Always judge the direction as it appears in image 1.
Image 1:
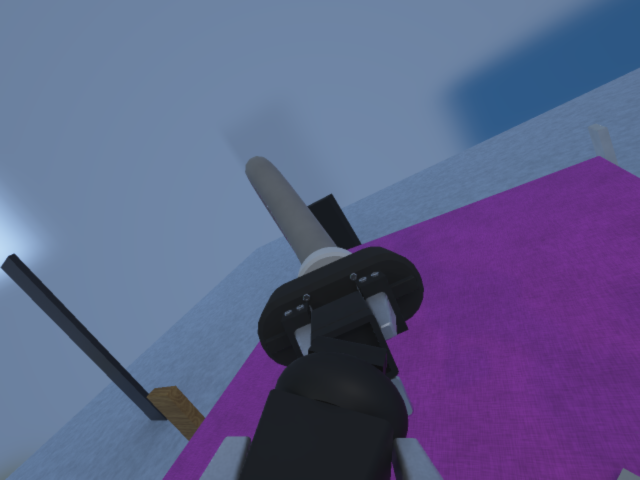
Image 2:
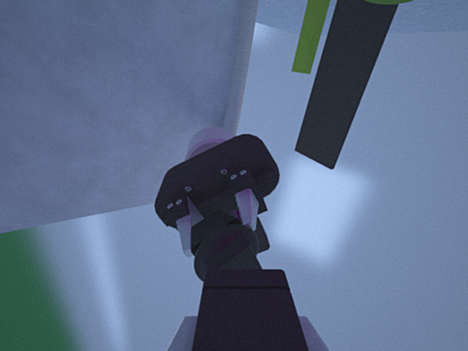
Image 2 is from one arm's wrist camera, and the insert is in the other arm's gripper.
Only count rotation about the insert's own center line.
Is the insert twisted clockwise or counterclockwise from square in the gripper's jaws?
Counterclockwise
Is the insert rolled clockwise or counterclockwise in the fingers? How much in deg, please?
Counterclockwise, 3°
